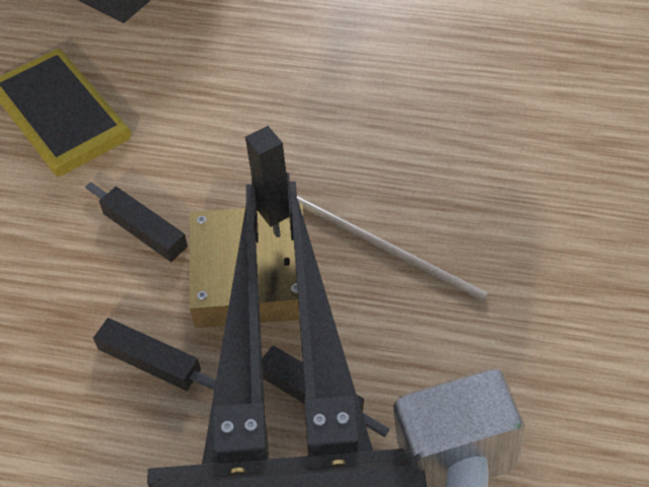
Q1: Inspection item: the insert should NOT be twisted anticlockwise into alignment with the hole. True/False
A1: True
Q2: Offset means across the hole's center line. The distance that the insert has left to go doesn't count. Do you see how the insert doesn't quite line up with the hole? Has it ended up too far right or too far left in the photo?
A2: It's ended up too far left.
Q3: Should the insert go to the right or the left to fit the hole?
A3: It should go to the right.
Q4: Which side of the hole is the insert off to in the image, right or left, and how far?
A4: Left, 3.1 mm
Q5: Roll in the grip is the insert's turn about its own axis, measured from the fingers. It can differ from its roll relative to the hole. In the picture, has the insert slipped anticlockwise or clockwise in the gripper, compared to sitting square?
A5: anticlockwise
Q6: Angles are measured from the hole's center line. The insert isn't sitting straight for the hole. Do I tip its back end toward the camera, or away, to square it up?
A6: Toward
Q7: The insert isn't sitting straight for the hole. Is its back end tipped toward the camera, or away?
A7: Away
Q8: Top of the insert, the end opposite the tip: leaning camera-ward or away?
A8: Away
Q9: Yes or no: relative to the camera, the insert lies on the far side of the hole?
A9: Yes
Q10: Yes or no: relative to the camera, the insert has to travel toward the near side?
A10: Yes
